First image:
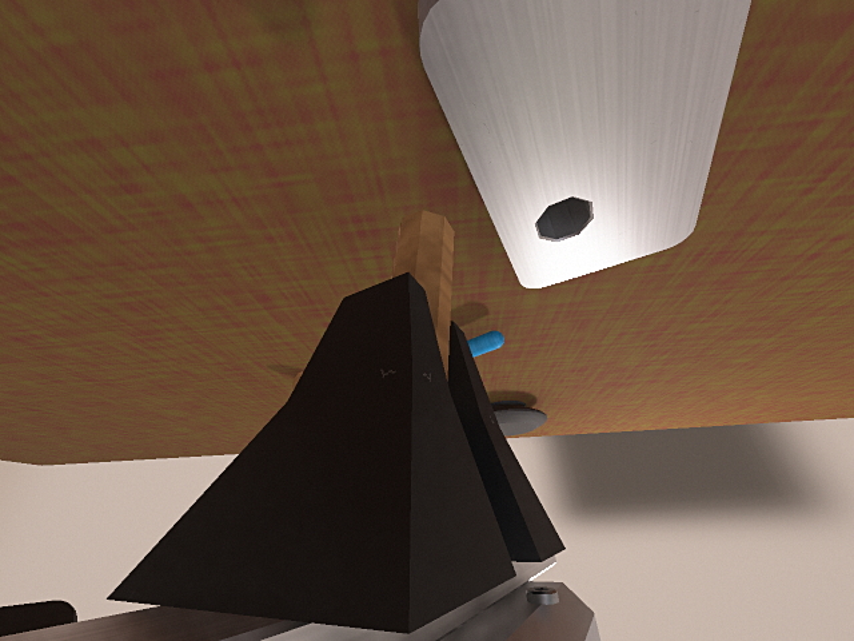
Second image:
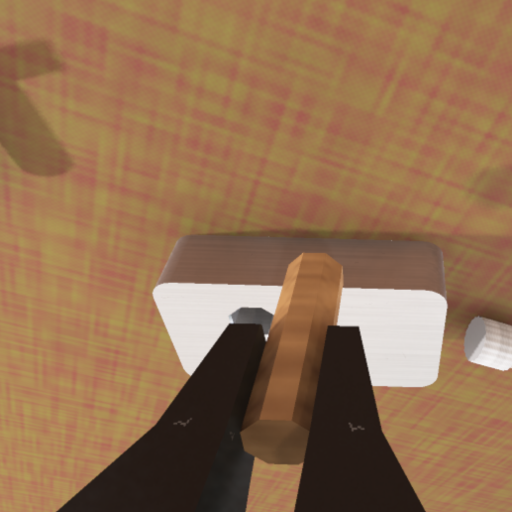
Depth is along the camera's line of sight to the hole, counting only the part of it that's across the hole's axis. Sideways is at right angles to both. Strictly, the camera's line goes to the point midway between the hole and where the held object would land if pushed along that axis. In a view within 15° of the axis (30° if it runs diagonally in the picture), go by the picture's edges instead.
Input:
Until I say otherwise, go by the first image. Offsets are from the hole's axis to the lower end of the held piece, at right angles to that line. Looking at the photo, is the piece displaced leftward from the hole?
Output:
Yes

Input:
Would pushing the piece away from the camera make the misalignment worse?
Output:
No

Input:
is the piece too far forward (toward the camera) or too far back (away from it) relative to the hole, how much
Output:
too far forward, 17.8 mm

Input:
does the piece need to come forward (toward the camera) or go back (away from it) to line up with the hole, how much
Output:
back, 17.8 mm

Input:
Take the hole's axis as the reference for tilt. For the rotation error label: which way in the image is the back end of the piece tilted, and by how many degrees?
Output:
Left, 7°
